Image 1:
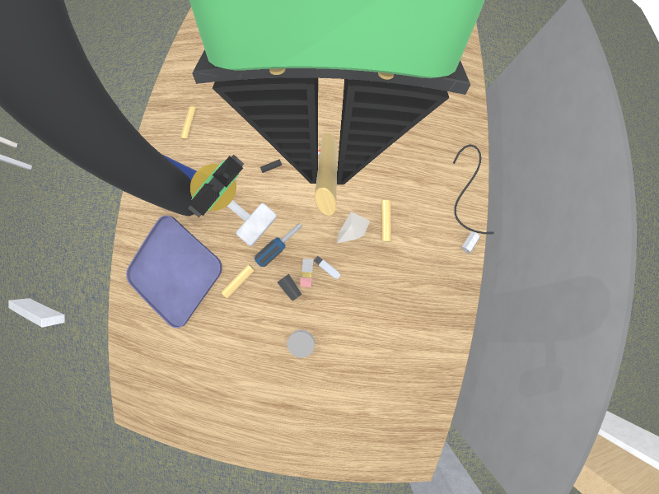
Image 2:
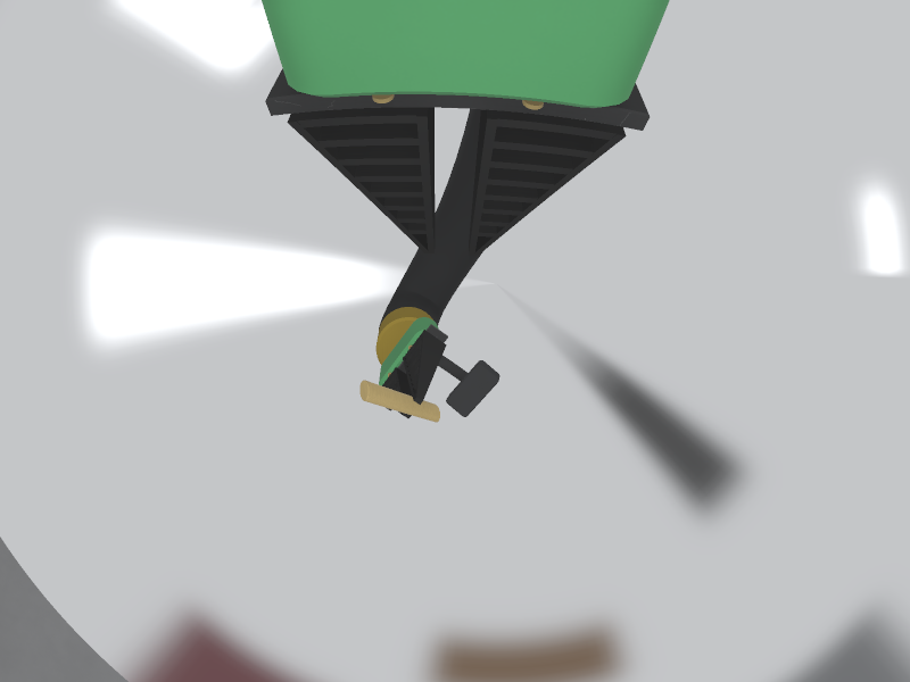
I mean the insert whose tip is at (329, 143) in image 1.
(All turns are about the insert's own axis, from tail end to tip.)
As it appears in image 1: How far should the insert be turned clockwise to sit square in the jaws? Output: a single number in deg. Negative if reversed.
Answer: 19
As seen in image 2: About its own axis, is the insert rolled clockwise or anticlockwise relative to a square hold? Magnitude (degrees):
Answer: clockwise, 19°
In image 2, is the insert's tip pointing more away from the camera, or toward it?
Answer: toward
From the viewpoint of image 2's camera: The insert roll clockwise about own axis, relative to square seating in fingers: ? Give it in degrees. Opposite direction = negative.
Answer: 19
